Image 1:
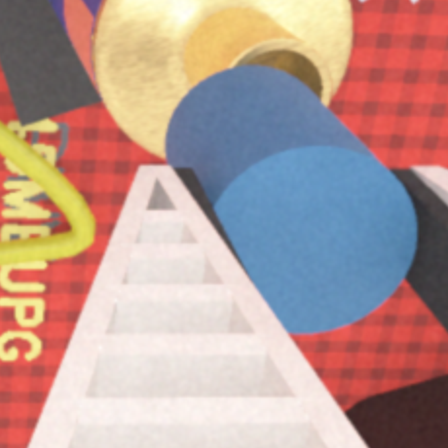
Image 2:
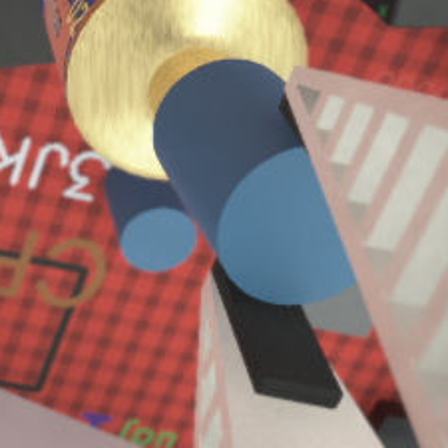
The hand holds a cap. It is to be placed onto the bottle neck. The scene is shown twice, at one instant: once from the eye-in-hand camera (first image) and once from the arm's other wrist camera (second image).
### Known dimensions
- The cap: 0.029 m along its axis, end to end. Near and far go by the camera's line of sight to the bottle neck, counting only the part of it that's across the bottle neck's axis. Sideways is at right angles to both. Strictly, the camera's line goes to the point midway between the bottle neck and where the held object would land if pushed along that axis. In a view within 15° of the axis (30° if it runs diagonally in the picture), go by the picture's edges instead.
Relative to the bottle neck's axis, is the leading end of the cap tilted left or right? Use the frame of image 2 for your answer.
left
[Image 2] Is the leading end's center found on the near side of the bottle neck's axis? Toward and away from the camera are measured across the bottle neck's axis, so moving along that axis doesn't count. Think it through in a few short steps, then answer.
Image 2: leading end at (223, 127), bottle neck at (223, 145)
Image 1: leading end at (244, 141), bottle neck at (275, 95)
Let g be the gap along the axis, d the offset away from image 2's camera, and s the offset to the right in image 2
s ≈ 1.2 mm
In image 2 it looks -2.3 mm out along the axis: 0.56 g + 0.83 d - 0.01 s = -2.3
In image 1 it looks 7.0 mm across the axis (down is positive): -1.0 d - 0.1 s = 7.0
Solving: g = 6.5 mm, d = -7.1 mm
So: yes
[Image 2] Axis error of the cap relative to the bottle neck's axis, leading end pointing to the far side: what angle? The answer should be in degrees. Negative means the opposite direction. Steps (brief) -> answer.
If it were straight, the cap would be seen about 33° from end-on
It's seen about 30° from end-on
Its rear end leans 33 - 30 = 3° to the near side, so its leading end points to the far side
So: 3
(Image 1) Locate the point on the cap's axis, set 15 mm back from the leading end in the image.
(273, 186)
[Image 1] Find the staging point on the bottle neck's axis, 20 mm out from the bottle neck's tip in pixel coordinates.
(337, 150)
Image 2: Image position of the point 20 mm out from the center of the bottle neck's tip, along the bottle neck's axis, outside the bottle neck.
(264, 219)
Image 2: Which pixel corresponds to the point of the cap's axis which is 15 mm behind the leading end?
(261, 173)
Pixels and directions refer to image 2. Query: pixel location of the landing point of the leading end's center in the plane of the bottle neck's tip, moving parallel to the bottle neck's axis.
(211, 105)
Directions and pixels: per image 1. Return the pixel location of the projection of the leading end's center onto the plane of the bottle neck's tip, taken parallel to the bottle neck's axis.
(229, 123)
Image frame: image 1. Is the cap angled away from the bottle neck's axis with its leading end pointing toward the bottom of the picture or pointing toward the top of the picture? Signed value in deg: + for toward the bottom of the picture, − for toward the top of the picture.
1
